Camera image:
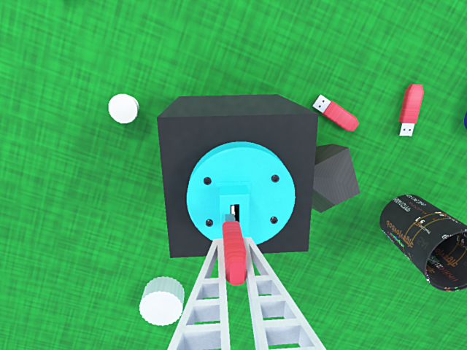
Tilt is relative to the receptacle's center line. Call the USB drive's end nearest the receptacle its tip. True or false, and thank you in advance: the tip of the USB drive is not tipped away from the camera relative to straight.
False

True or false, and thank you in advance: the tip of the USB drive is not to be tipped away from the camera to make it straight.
True

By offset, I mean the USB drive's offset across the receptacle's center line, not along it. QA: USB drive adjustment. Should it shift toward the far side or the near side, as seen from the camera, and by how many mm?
Near side, 4.5 mm

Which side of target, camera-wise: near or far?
Far.

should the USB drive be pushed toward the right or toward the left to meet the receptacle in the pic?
toward the right
